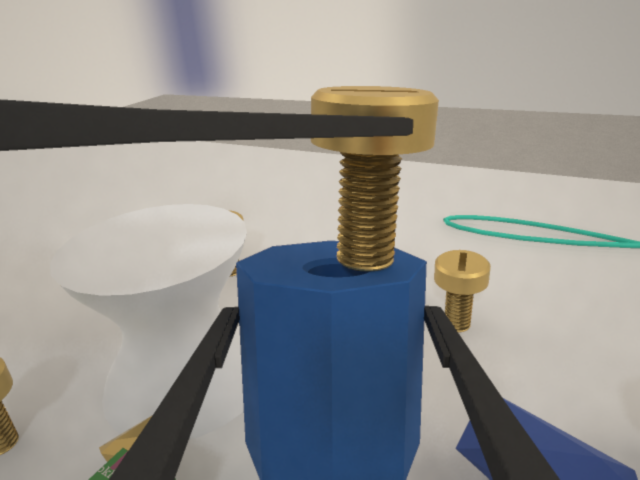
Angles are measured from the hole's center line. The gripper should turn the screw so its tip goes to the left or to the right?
So the tip goes to the right.
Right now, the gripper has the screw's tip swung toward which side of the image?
Left
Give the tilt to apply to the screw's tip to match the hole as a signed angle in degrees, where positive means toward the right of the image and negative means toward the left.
+2°
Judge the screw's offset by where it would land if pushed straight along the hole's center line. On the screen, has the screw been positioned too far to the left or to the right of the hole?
It has been positioned too far to the right.
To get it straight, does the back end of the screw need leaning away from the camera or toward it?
Away from the camera
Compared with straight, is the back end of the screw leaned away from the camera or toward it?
Toward the camera
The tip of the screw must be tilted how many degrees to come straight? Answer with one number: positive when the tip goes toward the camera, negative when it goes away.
+9°
